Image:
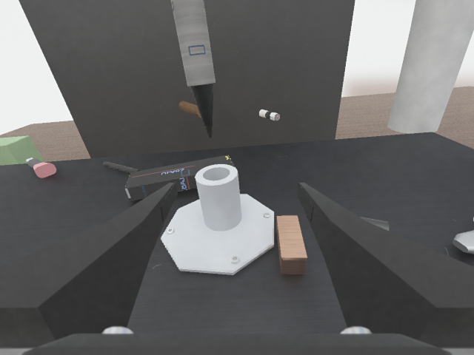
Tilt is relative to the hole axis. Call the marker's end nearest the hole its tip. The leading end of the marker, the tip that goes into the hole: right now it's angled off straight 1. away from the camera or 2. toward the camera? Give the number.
2

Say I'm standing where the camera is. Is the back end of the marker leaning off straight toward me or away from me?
Away

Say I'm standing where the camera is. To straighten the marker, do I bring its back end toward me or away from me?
Toward

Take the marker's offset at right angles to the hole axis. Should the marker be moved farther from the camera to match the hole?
No

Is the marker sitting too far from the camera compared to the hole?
Yes

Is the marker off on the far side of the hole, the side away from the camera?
Yes
